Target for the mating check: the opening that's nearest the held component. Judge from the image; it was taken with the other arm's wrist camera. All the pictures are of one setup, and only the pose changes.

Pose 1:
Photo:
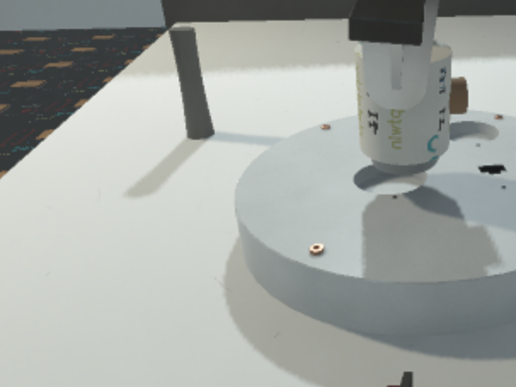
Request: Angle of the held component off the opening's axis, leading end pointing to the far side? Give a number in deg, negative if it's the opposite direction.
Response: 4.0
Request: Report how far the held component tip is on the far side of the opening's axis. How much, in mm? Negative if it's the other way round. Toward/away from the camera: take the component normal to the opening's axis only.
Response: -7
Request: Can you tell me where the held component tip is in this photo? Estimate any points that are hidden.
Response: (405, 158)

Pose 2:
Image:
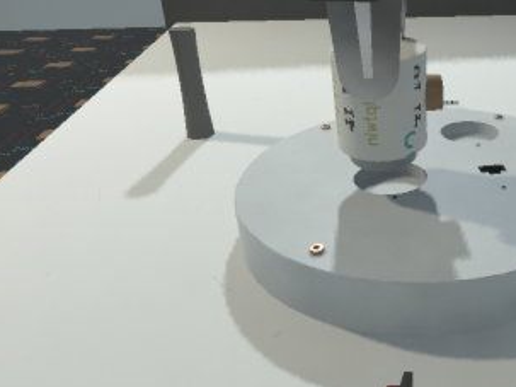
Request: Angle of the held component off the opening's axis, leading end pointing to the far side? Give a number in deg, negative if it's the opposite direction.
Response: 3.6
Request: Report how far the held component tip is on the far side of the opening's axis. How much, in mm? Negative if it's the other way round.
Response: -2
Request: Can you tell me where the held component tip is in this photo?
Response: (384, 155)

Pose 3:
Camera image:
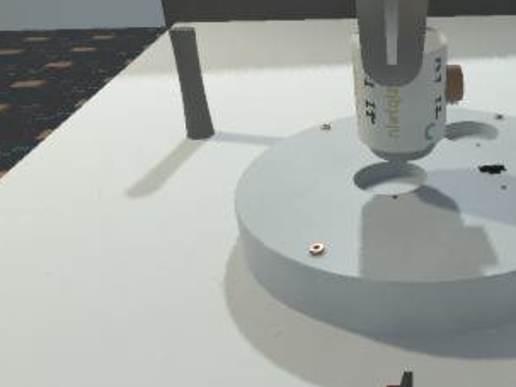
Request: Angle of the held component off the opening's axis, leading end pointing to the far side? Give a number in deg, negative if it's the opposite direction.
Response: 7.3
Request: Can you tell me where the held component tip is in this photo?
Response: (402, 144)

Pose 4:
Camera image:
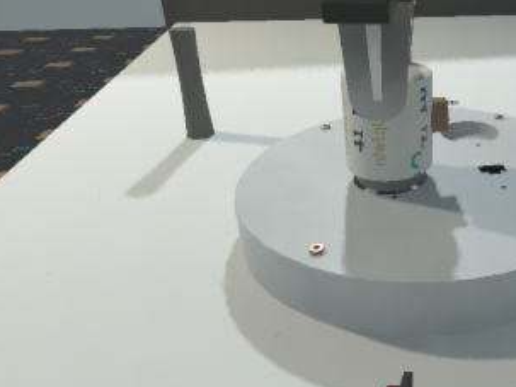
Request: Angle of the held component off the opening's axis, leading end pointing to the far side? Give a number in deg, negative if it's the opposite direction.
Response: 0.0
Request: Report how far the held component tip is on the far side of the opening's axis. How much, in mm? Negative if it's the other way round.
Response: 0
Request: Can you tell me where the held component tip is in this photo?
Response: (390, 176)

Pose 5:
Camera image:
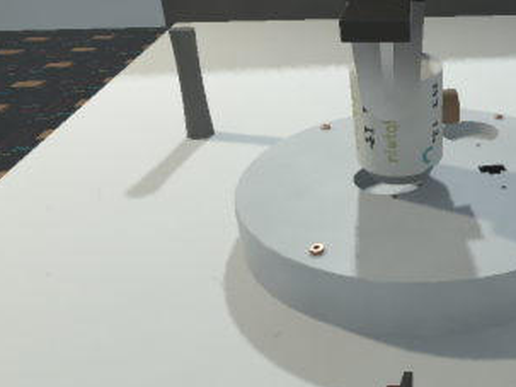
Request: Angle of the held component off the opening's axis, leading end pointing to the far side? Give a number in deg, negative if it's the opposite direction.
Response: 5.8
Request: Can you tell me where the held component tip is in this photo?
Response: (400, 167)
